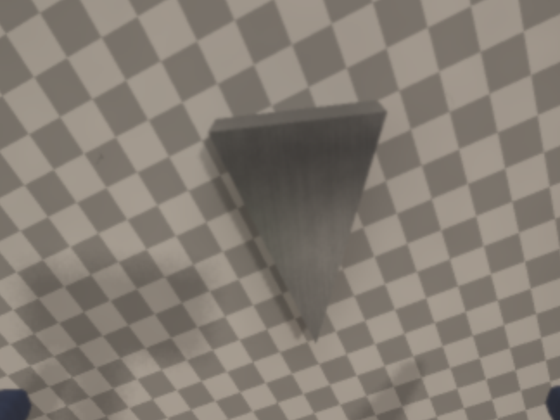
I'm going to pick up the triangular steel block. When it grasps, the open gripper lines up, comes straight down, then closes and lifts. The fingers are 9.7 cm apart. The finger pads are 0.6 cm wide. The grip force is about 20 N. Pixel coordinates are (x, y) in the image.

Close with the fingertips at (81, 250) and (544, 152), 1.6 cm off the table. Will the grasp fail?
Yes
